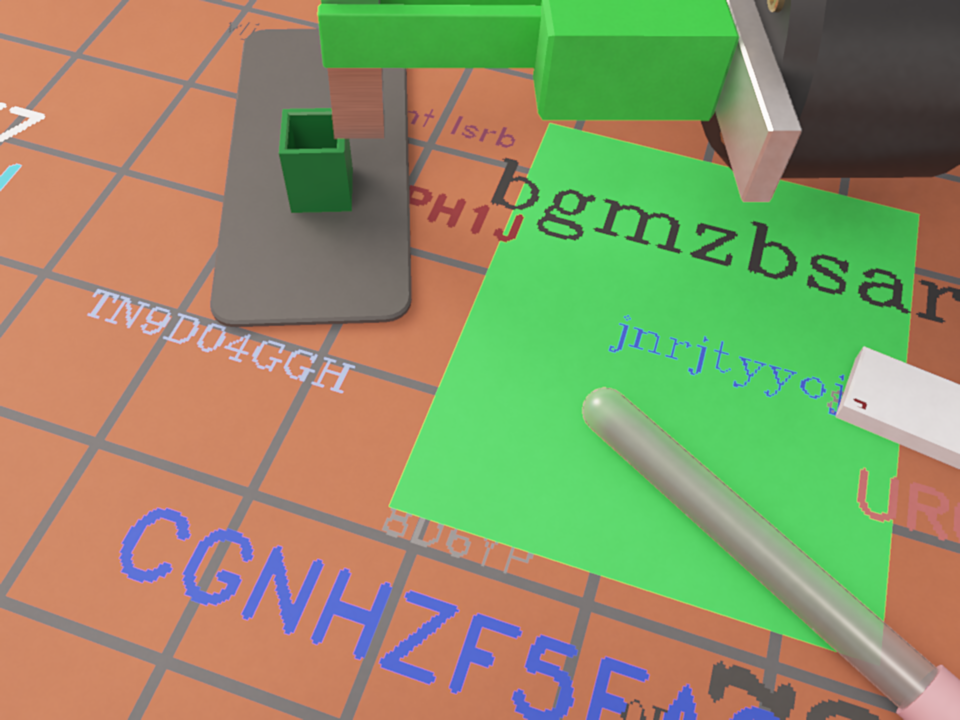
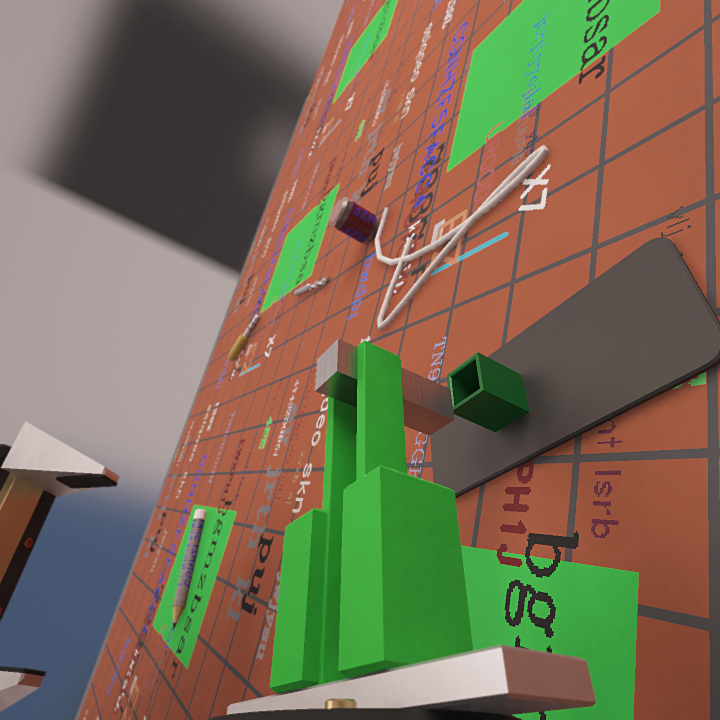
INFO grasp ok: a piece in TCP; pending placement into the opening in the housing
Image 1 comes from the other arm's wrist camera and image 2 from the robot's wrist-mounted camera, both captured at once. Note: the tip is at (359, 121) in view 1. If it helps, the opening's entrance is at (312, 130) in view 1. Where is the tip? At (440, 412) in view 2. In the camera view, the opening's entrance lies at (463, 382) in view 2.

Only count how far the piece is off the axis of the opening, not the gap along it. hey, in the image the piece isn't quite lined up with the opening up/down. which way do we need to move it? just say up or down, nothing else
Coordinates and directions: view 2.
up

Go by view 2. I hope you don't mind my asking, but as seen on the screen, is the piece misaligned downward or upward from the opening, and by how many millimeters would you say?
Downward, 12 mm
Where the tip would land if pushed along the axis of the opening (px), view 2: (456, 419)
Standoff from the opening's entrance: 7 mm
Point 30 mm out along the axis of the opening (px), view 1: (295, 22)
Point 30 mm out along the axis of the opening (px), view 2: (388, 346)
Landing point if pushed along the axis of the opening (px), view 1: (362, 143)
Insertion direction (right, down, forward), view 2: [0.82, 0.38, 0.42]
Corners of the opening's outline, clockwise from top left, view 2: (450, 376), (474, 358), (478, 388), (453, 405)

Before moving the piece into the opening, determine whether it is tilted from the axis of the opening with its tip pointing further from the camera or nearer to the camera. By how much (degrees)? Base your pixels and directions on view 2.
1.4 degrees further

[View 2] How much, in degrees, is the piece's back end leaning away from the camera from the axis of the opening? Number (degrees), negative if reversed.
-1.4

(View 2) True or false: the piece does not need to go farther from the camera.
False

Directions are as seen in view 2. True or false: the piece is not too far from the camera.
True
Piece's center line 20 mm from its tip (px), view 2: (388, 390)
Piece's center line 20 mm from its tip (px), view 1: (354, 48)
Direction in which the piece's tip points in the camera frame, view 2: [0.82, 0.36, 0.45]
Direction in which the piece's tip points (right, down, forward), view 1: [-0.05, 0.56, 0.82]
